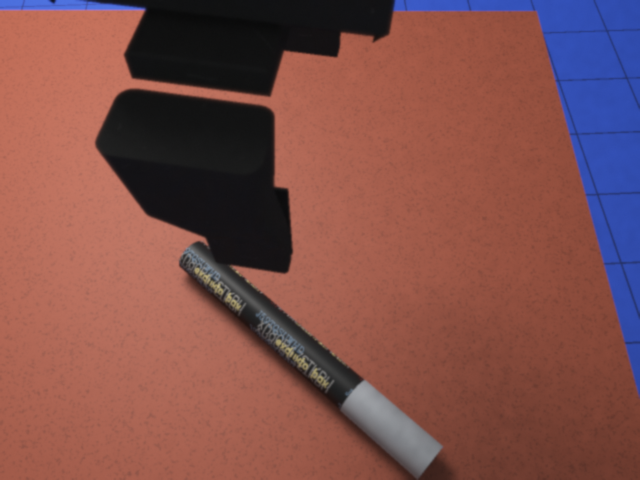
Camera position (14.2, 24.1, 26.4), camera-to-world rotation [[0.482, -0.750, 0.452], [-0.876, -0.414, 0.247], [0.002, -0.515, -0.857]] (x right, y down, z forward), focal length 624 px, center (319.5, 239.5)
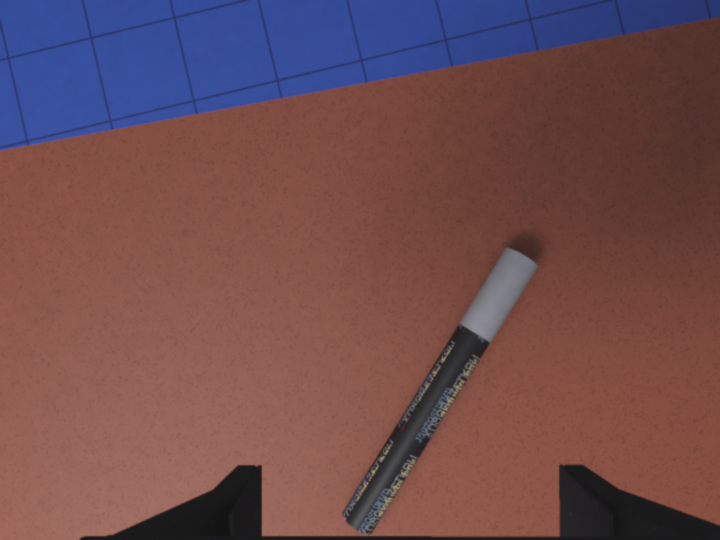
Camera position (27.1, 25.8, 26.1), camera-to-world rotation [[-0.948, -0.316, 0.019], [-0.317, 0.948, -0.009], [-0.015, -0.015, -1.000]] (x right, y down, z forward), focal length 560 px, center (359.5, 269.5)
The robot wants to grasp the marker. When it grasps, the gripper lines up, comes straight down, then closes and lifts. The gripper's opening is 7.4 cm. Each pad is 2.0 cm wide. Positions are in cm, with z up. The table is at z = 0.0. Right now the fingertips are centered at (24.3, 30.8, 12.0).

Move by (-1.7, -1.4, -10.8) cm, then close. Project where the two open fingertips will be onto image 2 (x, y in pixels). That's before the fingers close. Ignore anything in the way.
(355, 388) and (523, 388)

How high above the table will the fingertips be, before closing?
1.2 cm

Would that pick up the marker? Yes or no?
No

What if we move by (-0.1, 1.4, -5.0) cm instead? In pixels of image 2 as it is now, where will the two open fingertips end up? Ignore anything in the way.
(279, 485) and (498, 484)

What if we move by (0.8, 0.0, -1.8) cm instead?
(247, 470) and (510, 469)

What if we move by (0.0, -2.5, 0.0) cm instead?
(292, 411) and (589, 410)

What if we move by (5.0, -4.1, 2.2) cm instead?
(83, 286) and (431, 284)
